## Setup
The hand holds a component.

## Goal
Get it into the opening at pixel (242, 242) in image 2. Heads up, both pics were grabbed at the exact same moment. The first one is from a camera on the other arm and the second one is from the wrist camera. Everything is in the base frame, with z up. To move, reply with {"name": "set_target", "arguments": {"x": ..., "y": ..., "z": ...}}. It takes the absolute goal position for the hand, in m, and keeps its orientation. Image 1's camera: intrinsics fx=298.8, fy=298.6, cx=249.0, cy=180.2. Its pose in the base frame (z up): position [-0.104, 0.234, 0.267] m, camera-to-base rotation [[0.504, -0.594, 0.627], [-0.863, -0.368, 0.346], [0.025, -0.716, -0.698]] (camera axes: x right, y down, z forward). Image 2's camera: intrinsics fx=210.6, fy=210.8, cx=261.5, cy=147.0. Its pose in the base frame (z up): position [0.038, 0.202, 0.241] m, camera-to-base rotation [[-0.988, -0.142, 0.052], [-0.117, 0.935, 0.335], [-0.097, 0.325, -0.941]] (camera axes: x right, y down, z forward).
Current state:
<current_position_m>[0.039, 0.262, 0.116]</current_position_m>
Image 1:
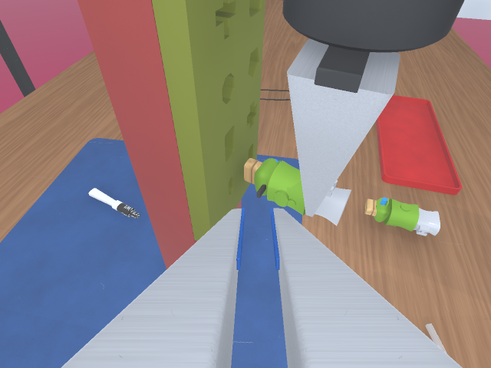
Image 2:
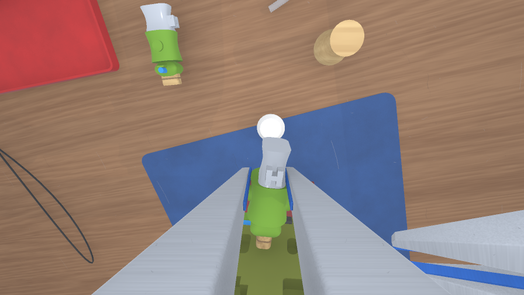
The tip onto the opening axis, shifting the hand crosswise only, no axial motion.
{"name": "set_target", "arguments": {"x": 0.054, "y": 0.264, "z": 0.117}}
